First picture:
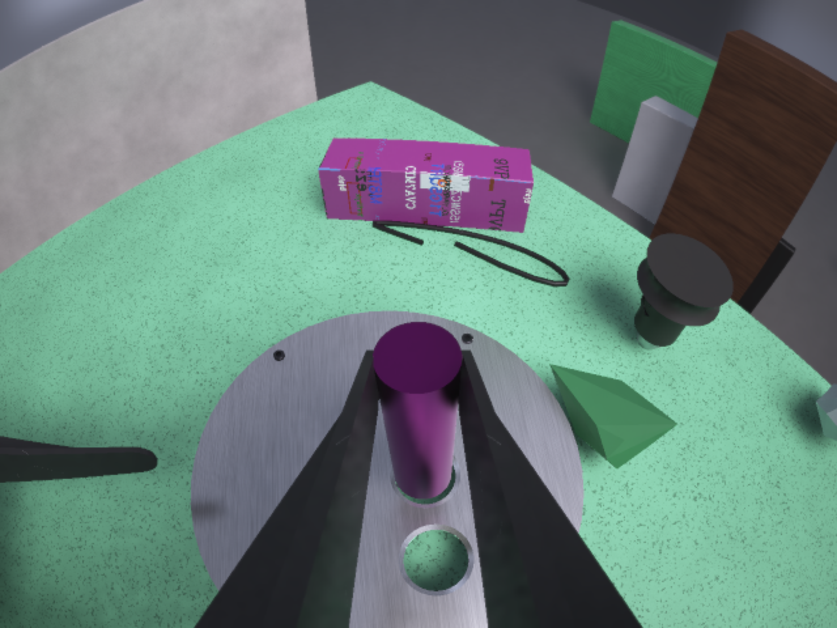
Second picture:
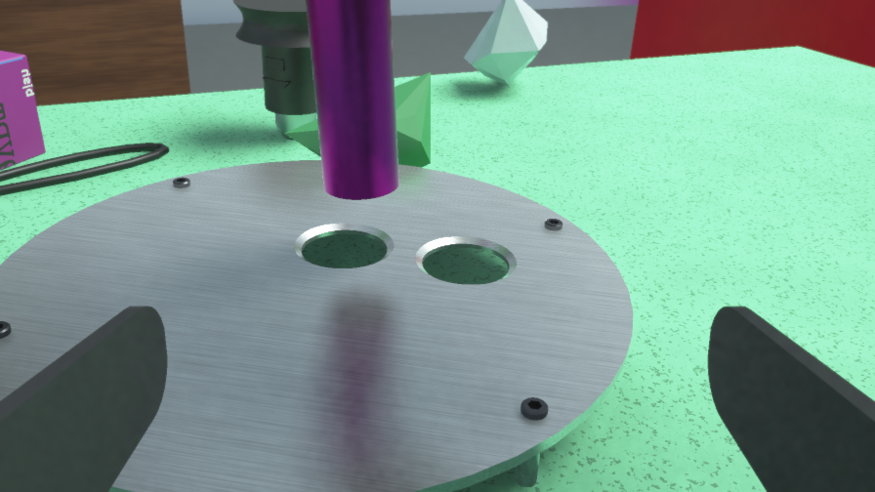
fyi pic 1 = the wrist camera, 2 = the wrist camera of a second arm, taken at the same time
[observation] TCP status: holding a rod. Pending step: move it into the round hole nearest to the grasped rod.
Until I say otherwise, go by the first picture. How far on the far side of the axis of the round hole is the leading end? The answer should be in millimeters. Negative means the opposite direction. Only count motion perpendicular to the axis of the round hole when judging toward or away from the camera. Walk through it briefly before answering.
The first picture: leading end at [422, 472], round hole at [425, 474]
The second picture: leading end at [361, 184], round hole at [344, 244]
Let g be the gap along the axis, d the offset away from the first picture's camera, and s the offset to the right in the first picture
s ≈ -1.0 mm
In the first picture it looks 0.6 mm out along the axis: 0.31 g + 0.95 d + 0.01 s = 0.6
In the second picture it looks 17.1 mm out along the axis: 0.89 g + 0.2 d + 0.41 s = 17.1
Solving: g = 21.1 mm, d = -6.2 mm
=> -6.2
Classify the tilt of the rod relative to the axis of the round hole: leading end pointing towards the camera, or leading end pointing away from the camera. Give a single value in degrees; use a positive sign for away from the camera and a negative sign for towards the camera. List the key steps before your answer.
Leading end at [422, 472]
50 mm back along its center line: [419, 407]
If it were straight, that would be at [424, 416]
The difference has a component of 9.2 px away from the camera
At about 3.19 px/mm, that's 9.2 / 3.19 = 2.9 mm
Its top leans asin(2.9 / 50) = 3° that way, so its leading end points towards the camera
=> -3
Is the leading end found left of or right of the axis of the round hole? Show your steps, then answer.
Leading end at [422, 472], round hole at [425, 474]
Gap along the axis ≈ 21.0 mm
Pushed straight in, it lands at [422, 488]
Its miss has a component of 2.4 px left
Scale that way ≈ 2.39 px/mm
Offset = 2.4 / 2.39 = 1.0 mm
=> Left
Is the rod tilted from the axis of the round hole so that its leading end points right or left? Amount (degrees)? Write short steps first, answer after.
Leading end at [422, 472]
50 mm back along its center line: [419, 407]
If it were straight, that would be at [424, 416]
The difference has a component of 4.9 px left
At about 3.57 px/mm, that's 4.9 / 3.57 = 1.4 mm
Its top leans asin(1.4 / 50) = 2° that way, so its leading end points right
=> 2 degrees right
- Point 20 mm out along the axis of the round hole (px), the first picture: [425, 458]
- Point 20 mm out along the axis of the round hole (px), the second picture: [343, 183]
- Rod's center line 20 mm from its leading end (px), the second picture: [356, 116]
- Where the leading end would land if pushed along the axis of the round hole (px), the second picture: [362, 249]
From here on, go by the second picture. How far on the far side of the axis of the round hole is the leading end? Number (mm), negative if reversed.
-3.5
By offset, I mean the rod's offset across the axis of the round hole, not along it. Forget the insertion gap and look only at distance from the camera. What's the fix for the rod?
Move it away from the camera.
